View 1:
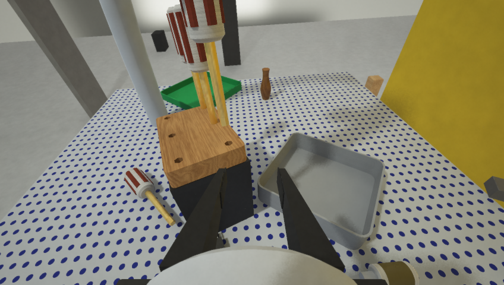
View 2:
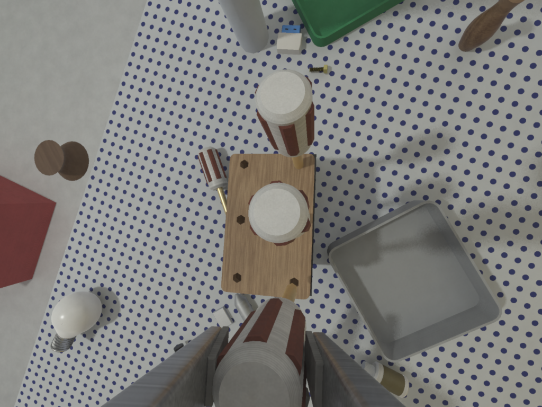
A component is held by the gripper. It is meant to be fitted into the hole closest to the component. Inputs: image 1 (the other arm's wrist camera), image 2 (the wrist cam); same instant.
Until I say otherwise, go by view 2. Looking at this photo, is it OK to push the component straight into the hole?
Yes. It's lined up and straight, so push it straight in.
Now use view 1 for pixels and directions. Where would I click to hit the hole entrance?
(228, 143)
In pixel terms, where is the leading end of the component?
(224, 124)
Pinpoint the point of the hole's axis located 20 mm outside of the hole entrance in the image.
(225, 125)
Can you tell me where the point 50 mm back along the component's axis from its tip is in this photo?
(214, 69)
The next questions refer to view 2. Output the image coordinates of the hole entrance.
(294, 282)
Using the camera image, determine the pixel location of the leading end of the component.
(291, 288)
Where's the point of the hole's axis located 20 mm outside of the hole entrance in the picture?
(291, 288)
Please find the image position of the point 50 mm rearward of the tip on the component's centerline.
(284, 309)
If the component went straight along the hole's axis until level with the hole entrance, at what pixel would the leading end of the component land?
(294, 282)
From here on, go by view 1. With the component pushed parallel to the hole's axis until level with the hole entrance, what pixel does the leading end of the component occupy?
(228, 143)
